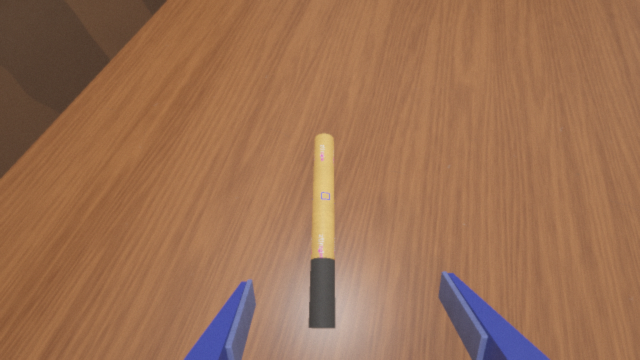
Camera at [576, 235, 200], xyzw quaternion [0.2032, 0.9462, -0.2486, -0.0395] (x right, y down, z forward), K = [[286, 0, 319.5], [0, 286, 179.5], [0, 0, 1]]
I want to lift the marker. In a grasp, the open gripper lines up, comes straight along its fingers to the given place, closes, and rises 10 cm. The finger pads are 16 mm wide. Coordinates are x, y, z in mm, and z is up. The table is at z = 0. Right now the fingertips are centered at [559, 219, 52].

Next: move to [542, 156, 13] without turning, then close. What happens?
It's held firmly, and lifts cleanly.

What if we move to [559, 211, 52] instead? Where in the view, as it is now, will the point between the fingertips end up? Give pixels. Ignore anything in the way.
[340, 274]

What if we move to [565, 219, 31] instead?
[335, 298]

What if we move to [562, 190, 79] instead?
[314, 220]

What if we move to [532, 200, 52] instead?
[376, 233]

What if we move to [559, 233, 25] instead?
[356, 321]

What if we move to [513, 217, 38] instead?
[416, 254]

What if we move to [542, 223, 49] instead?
[379, 283]
